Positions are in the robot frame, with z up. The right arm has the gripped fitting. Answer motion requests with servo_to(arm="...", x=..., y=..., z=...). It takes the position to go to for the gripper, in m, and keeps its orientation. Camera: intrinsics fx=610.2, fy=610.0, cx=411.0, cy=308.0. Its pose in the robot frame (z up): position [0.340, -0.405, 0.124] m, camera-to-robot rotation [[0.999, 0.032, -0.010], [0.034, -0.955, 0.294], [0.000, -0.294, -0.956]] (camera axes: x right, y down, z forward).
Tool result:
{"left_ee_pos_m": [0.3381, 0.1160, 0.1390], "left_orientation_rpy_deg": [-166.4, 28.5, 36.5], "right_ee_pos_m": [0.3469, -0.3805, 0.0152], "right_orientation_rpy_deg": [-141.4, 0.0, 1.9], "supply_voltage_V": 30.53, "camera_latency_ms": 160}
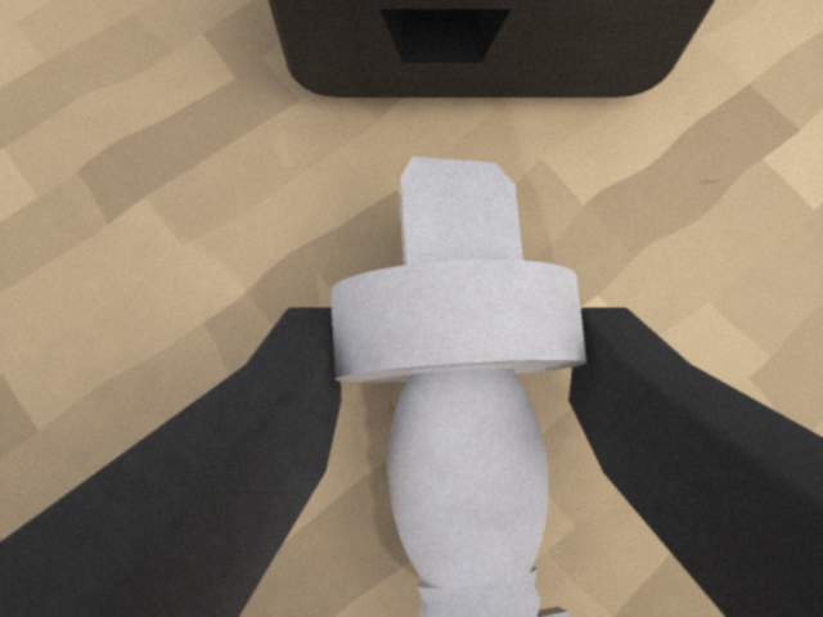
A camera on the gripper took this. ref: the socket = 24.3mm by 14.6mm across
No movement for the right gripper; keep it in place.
servo_to(arm="right", x=0.3469, y=-0.3805, z=0.0152)
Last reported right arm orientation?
[-141.4, 0.0, 1.9]
